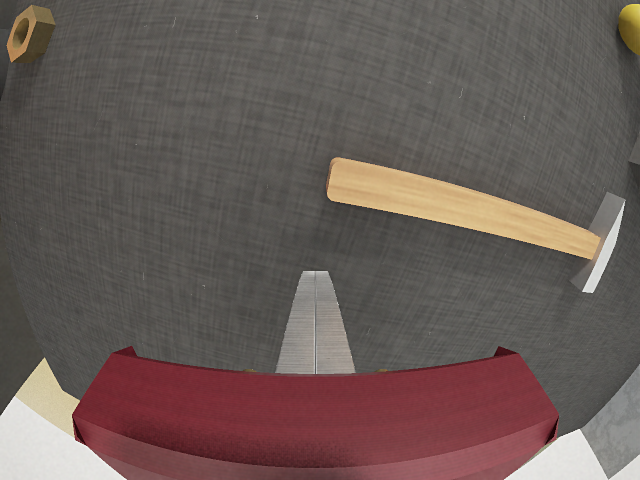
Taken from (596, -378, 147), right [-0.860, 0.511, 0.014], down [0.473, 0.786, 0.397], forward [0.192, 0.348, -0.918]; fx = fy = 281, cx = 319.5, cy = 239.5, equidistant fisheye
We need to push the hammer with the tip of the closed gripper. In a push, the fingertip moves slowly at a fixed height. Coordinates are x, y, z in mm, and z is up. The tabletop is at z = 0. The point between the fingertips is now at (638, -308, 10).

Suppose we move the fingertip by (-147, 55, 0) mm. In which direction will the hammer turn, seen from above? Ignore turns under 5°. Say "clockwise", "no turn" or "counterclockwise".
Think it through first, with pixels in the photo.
The push goes from (315, 275) to (543, 230).
In the photo, it goes mostly right.
The center of mass is at (587, 247).
The push's line passes above the center of mass.
Pushing right, above the center of mass, turns it clockwise.
Answer: clockwise

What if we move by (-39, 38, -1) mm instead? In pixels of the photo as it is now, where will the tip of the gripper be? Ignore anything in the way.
(402, 290)

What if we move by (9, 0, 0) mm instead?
(302, 282)

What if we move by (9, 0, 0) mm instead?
(302, 282)

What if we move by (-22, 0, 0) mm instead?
(348, 257)

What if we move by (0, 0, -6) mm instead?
(315, 270)

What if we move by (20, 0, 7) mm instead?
(284, 297)
